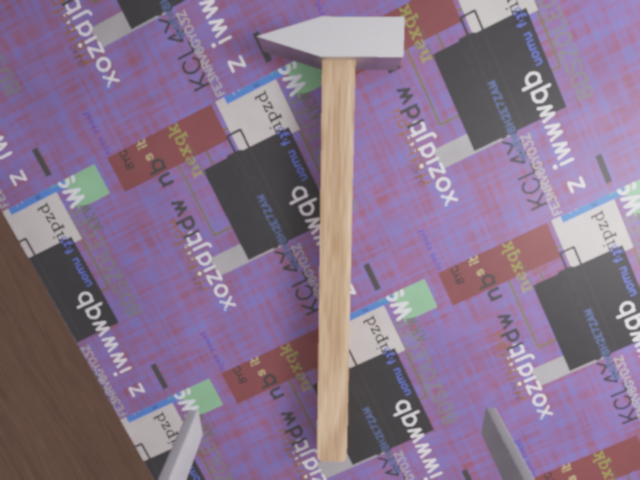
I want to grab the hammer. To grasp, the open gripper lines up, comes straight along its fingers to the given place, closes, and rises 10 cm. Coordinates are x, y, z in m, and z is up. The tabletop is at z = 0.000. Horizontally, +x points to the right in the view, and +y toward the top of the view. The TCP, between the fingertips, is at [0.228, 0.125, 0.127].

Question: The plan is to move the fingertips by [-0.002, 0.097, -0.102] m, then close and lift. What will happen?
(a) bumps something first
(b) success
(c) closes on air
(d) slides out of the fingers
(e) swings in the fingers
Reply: c

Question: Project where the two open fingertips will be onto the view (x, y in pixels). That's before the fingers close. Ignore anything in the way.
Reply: [251, 161] and [413, 158]

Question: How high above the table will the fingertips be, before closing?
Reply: 0.025 m

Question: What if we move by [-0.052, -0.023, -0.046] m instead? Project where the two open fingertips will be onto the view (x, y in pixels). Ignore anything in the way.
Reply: [127, 407] and [327, 406]

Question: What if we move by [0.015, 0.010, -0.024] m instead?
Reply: [258, 362] and [496, 360]

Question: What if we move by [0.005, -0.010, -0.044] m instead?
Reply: [244, 385] and [451, 384]

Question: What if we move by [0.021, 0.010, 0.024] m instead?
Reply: [246, 440] and [601, 439]
